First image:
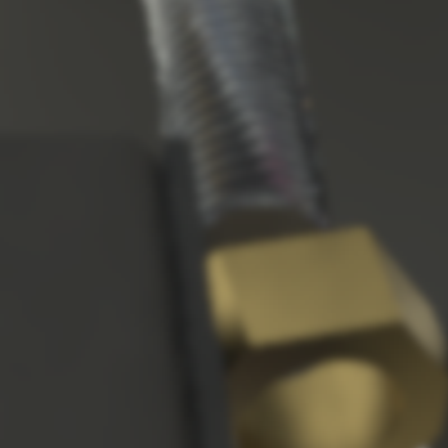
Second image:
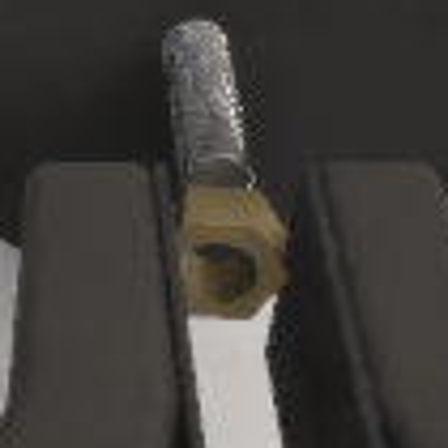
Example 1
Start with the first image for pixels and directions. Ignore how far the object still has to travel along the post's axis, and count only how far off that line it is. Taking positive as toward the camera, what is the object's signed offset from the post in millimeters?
+1 mm
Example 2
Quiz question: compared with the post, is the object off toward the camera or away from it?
Toward it
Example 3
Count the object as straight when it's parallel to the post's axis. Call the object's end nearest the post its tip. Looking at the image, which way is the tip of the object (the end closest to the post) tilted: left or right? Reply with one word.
left
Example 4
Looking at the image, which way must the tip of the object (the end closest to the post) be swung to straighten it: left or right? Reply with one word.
right
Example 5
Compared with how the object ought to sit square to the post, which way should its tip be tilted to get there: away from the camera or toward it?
Away from the camera
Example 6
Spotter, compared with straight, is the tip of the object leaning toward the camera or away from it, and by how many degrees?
Toward the camera, 4°
